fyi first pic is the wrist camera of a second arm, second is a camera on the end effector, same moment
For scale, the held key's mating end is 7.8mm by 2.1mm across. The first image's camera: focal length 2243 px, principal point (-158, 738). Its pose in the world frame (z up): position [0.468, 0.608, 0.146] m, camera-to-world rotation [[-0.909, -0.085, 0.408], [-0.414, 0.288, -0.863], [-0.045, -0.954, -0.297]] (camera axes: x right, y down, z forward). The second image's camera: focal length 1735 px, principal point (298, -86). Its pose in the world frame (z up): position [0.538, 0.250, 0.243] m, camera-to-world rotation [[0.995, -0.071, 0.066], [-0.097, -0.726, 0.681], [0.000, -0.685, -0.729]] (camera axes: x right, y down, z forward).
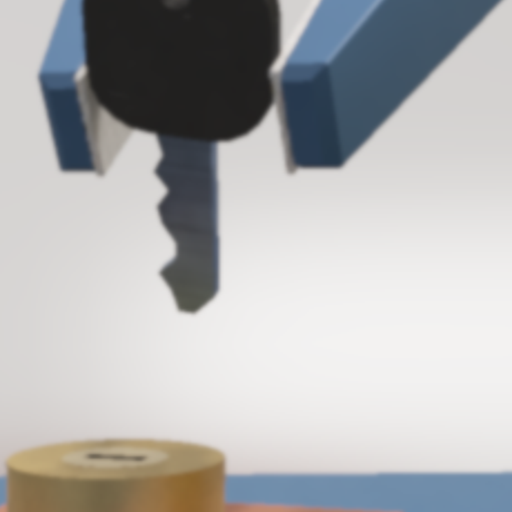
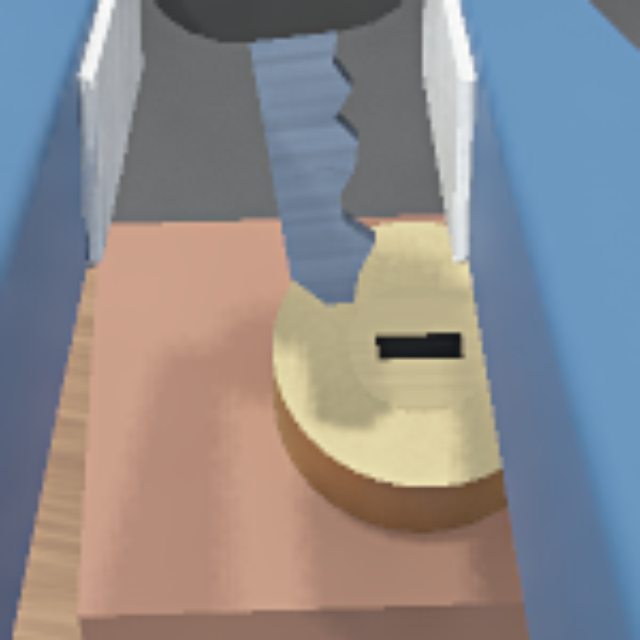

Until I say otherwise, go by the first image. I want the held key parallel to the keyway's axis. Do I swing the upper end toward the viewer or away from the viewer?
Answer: Away

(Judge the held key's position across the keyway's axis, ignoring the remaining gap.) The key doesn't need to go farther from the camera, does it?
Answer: No, it doesn't.

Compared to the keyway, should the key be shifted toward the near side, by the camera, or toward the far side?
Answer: Toward the near side, 2 mm.

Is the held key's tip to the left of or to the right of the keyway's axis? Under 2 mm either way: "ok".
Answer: Right

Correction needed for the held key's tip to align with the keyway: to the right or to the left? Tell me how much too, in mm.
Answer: Left, 10 mm
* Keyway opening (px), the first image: (114, 457)
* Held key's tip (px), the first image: (189, 309)
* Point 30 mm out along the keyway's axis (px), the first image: (112, 221)
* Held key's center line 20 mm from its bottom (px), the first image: (185, 171)
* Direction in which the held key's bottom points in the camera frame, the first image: [0.13, 0.70, 0.70]
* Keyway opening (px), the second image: (419, 346)
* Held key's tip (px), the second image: (340, 296)
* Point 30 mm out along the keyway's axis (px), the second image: (438, 165)
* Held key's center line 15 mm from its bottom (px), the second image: (315, 142)
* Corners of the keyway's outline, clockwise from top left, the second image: (375, 335), (461, 333), (464, 357), (377, 360)
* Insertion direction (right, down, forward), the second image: [0.00, 0.68, 0.73]
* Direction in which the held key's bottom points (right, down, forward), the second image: [0.15, 0.93, 0.34]
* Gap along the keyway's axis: 19 mm
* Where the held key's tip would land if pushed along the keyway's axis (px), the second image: (337, 400)
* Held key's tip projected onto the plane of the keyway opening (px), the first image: (189, 453)

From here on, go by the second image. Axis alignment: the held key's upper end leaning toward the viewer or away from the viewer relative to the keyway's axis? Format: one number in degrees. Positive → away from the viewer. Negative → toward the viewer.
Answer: 26

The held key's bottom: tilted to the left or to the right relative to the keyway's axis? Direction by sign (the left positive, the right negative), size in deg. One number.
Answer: -11
